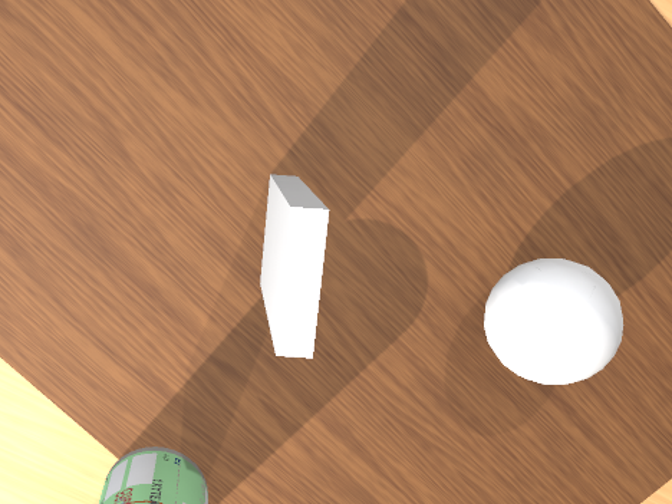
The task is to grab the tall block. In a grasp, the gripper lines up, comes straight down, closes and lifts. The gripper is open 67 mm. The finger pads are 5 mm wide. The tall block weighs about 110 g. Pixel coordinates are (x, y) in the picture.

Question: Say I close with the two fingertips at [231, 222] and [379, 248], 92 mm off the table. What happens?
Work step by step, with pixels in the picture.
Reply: Way in: clear.
The fingers overlap it by 25 mm from their tips.
Width at the pads: 15 mm
Once gripped, the pads press on it head-on.
Weight: about 110 g
Center of mass: [288, 253], 16 mm horizontally from the middle of where it's gripped
The pads can hold that.
Answer: It's held firmly, and lifts cleanly.
